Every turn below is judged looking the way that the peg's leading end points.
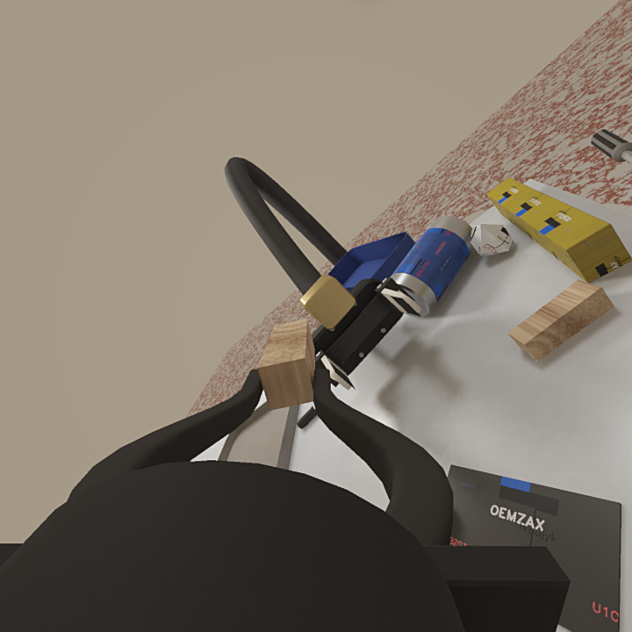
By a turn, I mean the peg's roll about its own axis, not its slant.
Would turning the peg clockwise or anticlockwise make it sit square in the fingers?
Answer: clockwise
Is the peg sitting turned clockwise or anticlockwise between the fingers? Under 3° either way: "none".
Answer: anticlockwise
